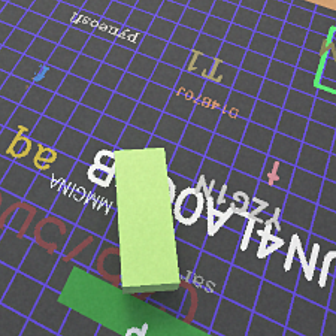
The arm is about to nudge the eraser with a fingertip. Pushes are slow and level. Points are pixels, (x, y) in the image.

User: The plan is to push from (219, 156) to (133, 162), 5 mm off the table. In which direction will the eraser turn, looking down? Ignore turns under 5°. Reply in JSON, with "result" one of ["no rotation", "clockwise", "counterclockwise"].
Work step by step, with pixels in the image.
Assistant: In the image, it goes mostly left.
The center of mass is at (144, 216).
The push's line passes above the center of mass.
Pushing left, above the center of mass, turns it counterclockwise.
Answer: {"result": "counterclockwise"}
